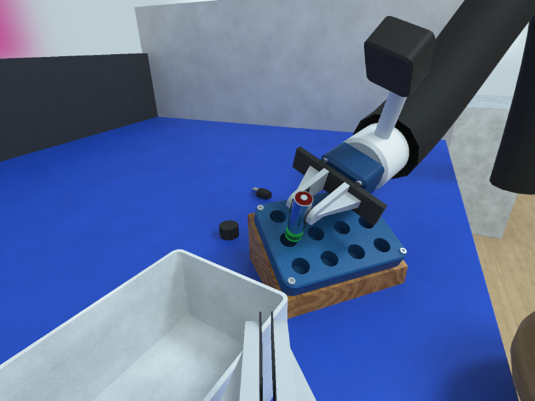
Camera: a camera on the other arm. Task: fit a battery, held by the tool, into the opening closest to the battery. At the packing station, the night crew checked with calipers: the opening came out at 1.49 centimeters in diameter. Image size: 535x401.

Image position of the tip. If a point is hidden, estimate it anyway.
[293, 234]
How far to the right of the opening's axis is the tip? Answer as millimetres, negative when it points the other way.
2.7
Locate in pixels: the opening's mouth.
[288, 239]
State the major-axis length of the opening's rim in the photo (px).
18 px
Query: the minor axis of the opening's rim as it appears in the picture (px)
14 px
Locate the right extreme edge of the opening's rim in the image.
[297, 242]
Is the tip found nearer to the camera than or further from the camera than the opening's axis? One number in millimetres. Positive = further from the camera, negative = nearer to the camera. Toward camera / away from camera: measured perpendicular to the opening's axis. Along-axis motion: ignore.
4.7
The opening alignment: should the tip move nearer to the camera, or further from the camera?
nearer
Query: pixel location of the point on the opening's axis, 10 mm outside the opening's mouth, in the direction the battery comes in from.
[290, 232]
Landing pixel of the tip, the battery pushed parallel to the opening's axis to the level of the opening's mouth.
[293, 236]
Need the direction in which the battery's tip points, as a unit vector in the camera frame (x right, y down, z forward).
[-0.08, 0.63, 0.78]
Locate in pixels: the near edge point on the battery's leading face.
[291, 241]
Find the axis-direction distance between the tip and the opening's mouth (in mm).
2.1 mm
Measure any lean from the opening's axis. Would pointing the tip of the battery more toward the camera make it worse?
No
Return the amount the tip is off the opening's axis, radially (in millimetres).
5.5 mm
